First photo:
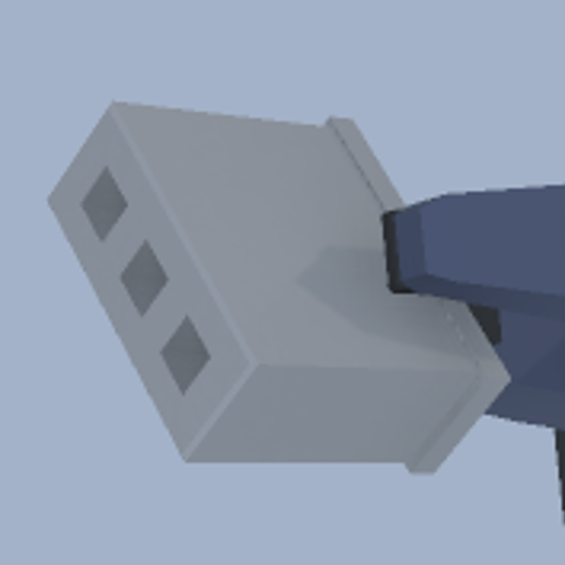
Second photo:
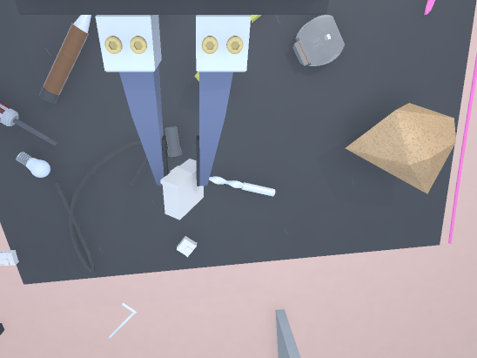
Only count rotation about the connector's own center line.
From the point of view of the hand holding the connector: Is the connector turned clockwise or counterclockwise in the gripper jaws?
Clockwise

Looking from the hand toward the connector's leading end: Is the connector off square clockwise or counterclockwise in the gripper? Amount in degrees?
Clockwise, 32 deg
